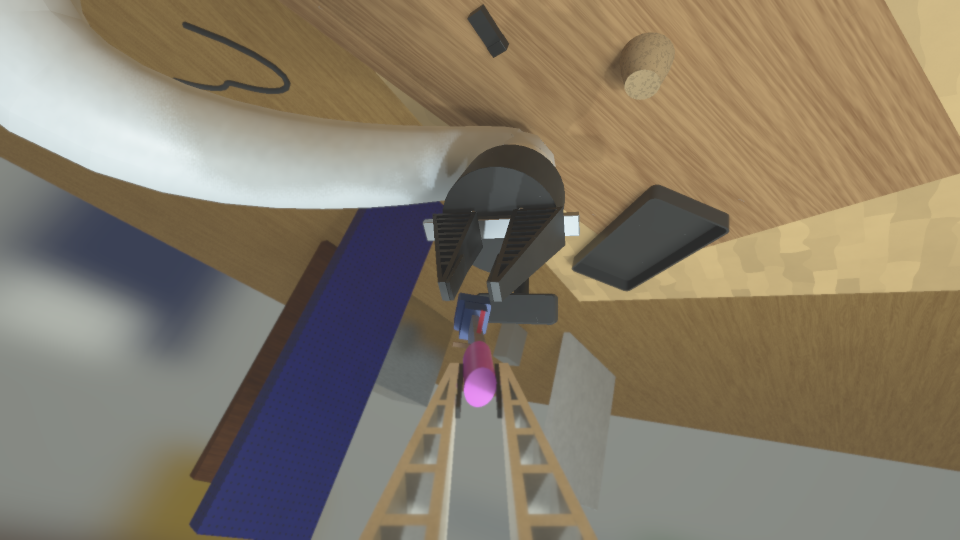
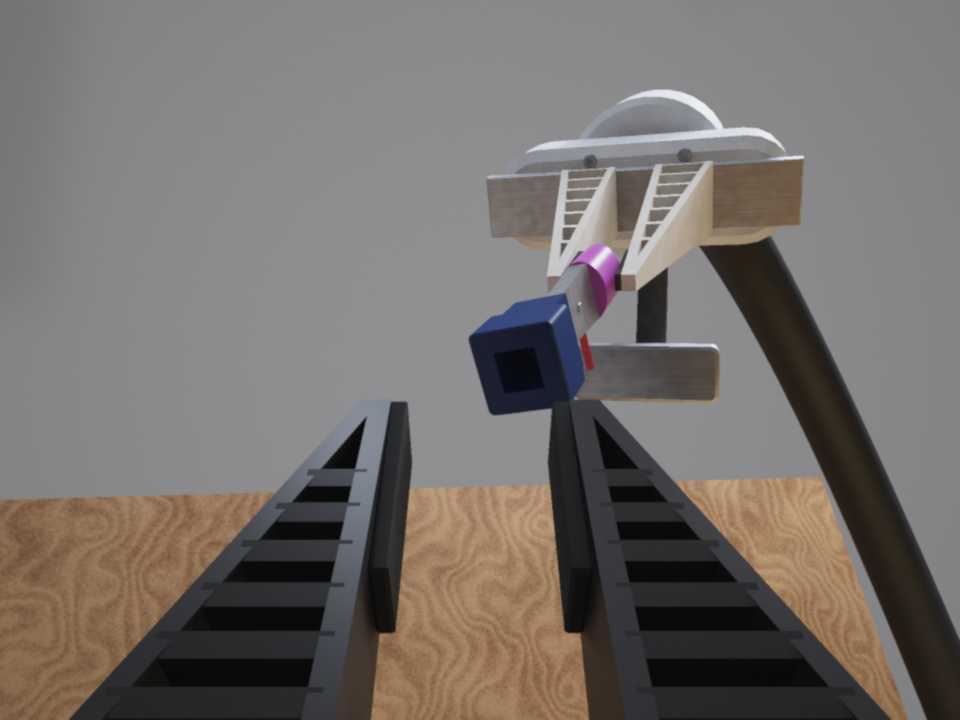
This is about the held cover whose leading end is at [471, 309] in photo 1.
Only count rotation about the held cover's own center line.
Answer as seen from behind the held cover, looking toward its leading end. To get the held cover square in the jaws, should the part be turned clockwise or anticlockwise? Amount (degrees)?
anticlockwise, 10.9°
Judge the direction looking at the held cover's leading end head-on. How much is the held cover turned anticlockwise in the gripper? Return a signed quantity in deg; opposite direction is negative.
10.9
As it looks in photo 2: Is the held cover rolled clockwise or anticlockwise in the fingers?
anticlockwise
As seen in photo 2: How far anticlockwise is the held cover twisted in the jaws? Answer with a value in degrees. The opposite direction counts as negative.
10.9
